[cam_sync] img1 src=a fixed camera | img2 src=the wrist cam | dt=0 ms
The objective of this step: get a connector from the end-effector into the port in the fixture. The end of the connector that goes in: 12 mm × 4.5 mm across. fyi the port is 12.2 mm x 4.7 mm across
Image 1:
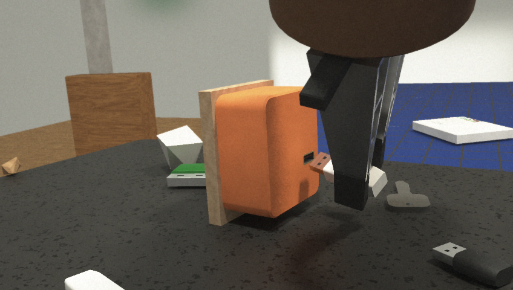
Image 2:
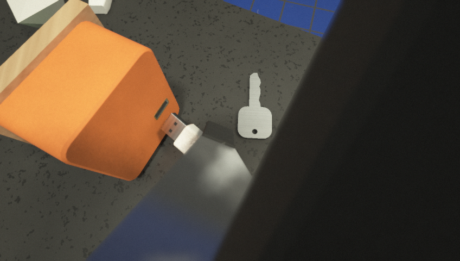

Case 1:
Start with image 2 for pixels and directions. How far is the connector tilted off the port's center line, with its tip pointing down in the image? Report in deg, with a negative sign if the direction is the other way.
-14
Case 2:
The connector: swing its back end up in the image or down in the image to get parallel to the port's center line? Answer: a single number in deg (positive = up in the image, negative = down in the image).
14
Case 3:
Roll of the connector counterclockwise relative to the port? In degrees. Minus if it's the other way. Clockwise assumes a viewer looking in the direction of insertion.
33
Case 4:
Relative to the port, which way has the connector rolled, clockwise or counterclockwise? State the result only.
counterclockwise
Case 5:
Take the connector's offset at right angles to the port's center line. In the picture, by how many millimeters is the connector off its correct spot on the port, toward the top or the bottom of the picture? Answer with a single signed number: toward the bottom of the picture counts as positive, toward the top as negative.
+4.4 mm
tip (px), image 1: [315, 160]
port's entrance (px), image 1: [308, 157]
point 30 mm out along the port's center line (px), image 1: [355, 162]
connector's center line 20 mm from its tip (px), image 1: [342, 170]
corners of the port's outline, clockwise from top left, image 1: [303, 156], [313, 151], [313, 159], [304, 163]
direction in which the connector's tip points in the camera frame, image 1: [-0.68, -0.26, 0.68]
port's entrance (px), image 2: [161, 109]
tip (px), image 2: [167, 120]
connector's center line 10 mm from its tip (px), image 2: [180, 131]
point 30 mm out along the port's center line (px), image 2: [205, 130]
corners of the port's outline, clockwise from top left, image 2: [166, 99], [168, 102], [157, 119], [154, 115]
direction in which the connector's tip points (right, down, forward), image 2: [-0.76, -0.64, 0.06]
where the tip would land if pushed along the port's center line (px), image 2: [157, 115]
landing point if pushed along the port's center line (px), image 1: [305, 159]
